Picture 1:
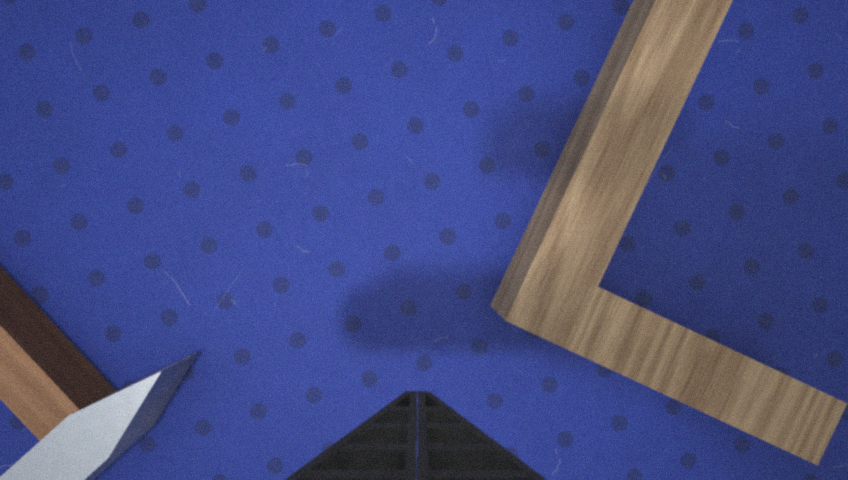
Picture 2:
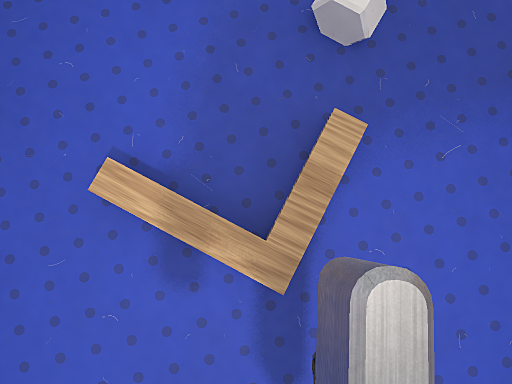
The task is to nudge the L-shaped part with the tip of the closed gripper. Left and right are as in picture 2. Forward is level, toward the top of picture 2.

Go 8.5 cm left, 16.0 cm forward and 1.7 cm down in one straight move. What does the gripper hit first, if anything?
Nothing
